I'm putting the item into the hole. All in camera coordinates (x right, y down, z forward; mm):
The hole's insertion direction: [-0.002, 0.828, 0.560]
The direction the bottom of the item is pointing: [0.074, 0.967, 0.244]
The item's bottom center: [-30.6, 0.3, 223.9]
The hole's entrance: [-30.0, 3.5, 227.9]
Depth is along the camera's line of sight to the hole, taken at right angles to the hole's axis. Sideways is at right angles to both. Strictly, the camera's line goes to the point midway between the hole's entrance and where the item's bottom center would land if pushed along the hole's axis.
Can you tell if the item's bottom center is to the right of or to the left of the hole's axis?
Left
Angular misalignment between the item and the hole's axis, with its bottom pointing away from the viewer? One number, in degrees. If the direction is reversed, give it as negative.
-20
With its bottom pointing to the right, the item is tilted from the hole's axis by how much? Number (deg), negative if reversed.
1
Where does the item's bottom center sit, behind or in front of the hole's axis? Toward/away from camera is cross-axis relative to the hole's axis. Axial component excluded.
In front
